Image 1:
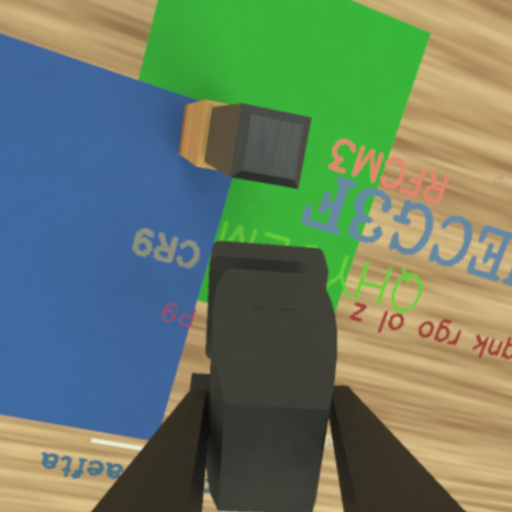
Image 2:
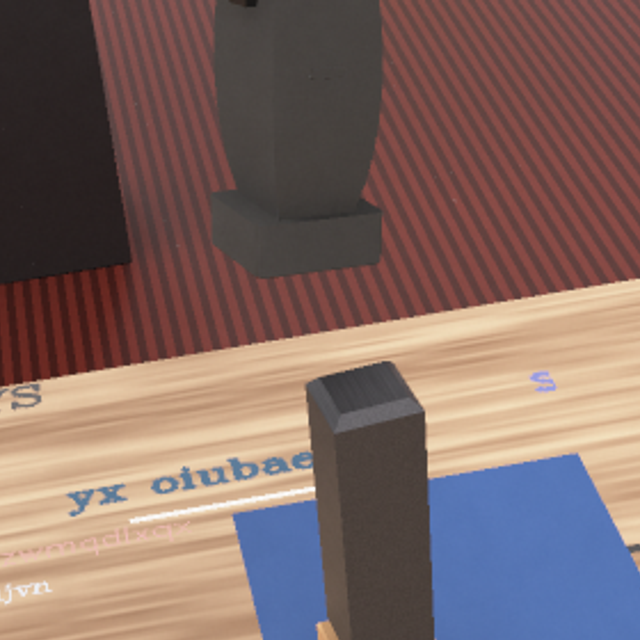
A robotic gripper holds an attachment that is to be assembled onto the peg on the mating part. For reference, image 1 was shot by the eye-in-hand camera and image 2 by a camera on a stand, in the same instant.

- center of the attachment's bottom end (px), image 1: (264, 294)
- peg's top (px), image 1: (273, 147)
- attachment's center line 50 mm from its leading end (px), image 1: (269, 438)
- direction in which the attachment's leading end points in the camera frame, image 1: [-0.04, -0.45, 0.89]
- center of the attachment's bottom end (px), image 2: (294, 253)
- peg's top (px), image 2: (363, 387)
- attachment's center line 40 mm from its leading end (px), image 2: (296, 15)
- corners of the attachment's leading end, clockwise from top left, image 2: (208, 242), (328, 228), (384, 264), (258, 280)
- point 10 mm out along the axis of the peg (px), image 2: (359, 335)
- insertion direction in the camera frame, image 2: [0.09, 0.76, 0.65]
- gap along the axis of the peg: 9.6 mm
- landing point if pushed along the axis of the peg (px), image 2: (299, 300)
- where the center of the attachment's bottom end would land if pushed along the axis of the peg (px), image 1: (256, 284)
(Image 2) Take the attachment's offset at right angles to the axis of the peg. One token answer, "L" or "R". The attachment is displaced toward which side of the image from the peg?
L
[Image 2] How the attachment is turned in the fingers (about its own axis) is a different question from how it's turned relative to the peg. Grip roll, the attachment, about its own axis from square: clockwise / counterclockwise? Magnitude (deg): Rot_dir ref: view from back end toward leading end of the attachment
clockwise, 7°
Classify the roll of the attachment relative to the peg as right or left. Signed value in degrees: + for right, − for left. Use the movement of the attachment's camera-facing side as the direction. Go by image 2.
7
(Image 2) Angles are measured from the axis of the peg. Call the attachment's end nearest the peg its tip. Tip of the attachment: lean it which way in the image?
Right
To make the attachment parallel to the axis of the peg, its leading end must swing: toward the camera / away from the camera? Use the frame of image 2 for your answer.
away
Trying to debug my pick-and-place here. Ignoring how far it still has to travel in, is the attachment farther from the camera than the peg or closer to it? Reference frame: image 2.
Farther
